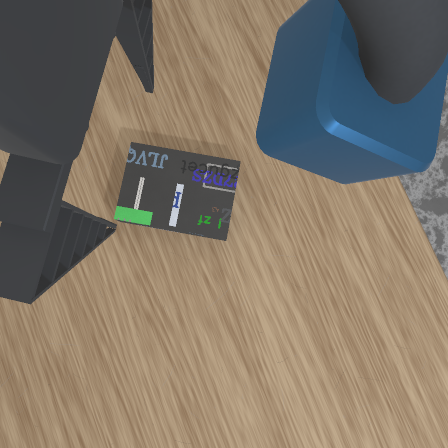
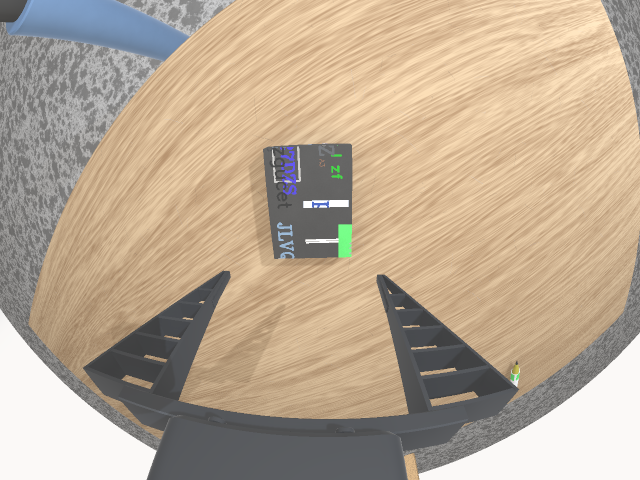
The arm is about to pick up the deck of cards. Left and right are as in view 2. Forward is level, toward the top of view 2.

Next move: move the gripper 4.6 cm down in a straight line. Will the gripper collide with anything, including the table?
No.
